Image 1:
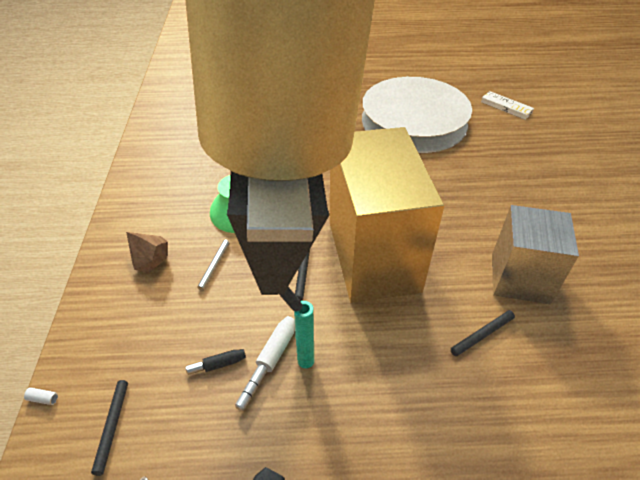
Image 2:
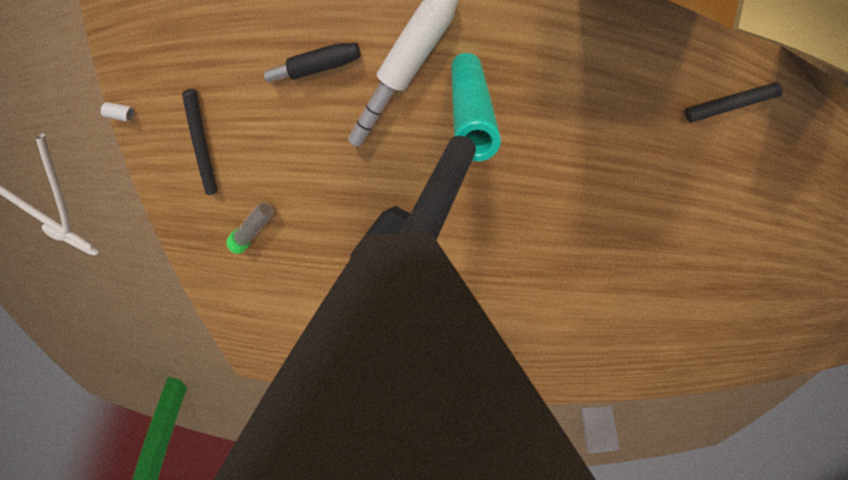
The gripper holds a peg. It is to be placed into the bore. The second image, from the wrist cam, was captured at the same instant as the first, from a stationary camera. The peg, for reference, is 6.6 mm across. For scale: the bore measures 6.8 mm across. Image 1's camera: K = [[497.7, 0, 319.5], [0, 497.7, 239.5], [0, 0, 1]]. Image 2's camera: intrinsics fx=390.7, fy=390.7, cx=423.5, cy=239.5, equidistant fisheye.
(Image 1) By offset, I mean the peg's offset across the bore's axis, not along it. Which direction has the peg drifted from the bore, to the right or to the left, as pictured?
It has drifted to the left.

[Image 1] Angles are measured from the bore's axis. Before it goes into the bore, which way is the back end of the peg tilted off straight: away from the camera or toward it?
The back end is tilted 10° toward the camera.

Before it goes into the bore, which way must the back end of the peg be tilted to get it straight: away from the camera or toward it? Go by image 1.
The back end must be tilted 10° away from the camera.

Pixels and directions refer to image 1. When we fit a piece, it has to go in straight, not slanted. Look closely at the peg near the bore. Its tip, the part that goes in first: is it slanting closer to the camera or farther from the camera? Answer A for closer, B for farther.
B

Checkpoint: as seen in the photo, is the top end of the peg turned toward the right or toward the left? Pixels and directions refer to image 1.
left

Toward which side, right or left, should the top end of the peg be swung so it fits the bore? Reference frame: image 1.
right

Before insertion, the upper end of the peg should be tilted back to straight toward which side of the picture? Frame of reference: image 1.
Right
